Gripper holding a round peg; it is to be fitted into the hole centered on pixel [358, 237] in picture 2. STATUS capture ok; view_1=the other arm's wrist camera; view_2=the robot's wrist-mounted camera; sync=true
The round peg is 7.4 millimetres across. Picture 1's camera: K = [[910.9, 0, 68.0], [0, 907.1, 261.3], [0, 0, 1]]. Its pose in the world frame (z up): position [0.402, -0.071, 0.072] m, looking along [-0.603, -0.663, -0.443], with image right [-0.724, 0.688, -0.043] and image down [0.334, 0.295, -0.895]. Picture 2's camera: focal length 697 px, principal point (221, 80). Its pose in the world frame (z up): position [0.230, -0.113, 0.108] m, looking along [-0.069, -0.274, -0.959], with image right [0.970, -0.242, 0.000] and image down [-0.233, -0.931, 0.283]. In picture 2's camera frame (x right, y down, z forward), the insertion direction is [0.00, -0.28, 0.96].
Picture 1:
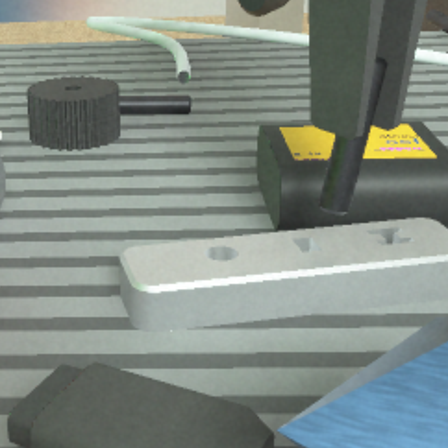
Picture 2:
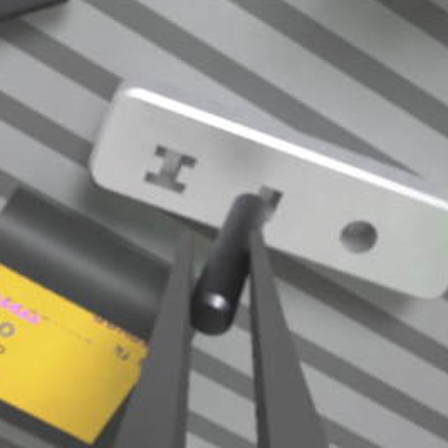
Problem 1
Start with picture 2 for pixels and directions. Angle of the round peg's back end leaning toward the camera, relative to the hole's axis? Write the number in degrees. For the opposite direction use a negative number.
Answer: +3
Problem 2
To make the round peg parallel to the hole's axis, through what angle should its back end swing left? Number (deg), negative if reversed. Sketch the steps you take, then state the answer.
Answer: Tip at (250, 207)
30 mm back along its center line: (218, 292)
If it were straight, that would be at (258, 295)
The difference has a component of 38.5 px left
At about 6.36 px/mm, that's 38.5 / 6.36 = 6.1 mm
Its back end leans asin(6.1 / 30) = 12° that way, so its tip points right
=> -12
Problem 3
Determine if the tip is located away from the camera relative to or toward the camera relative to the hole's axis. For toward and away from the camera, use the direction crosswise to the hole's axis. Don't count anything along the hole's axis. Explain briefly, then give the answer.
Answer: Picture 2: tip at (250, 207), hole at (358, 237)
Picture 1: tip at (332, 211), hole at (221, 253)
Let g be the gap along the axis, d the offset away from picture 2's camera, and s the offset to the right in picture 2
s ≈ -20.1 mm
In picture 2 it looks -12.0 mm out along the axis: 0.51 g + 0.85 d + 0.11 s = -12.0
In picture 1 it looks 11.0 mm out along the axis: 0.9 g + 0.26 d - 0.35 s = 11.0
Solving: g = 9.4 mm, d = -17.1 mm
=> toward
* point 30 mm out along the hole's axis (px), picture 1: (225, 135)
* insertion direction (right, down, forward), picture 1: [0.04, 0.90, 0.44]
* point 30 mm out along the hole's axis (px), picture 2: (391, 323)
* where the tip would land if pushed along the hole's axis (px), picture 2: (248, 187)
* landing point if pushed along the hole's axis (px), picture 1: (329, 246)
